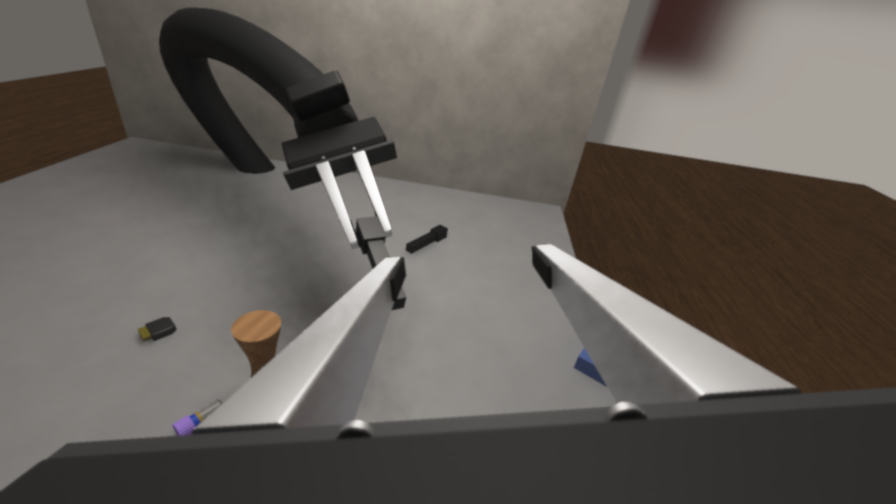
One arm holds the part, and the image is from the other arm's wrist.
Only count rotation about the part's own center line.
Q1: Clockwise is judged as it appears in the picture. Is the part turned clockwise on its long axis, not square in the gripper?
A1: yes
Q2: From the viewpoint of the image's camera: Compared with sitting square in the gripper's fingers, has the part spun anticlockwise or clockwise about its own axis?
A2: clockwise
